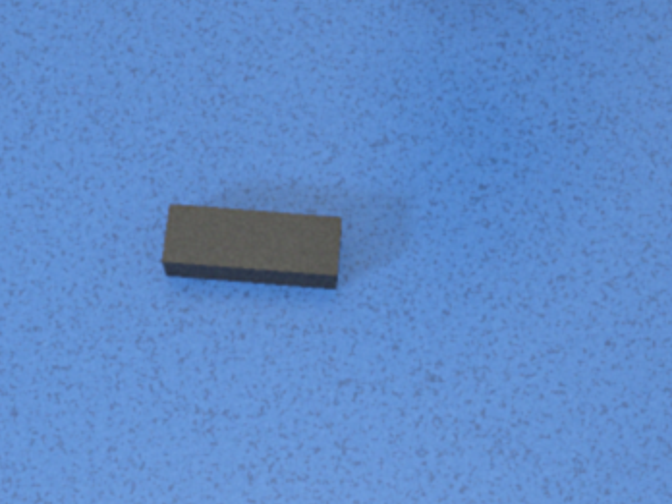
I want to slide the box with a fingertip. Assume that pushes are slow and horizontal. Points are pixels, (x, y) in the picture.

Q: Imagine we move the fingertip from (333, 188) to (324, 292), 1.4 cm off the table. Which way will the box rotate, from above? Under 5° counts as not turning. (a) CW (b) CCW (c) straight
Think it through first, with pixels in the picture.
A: In the picture, it goes mostly down.
The center of mass is at (253, 246).
The push's line passes right of the center of mass.
Pushing down, right of the center of mass, turns it clockwise.
Answer: a
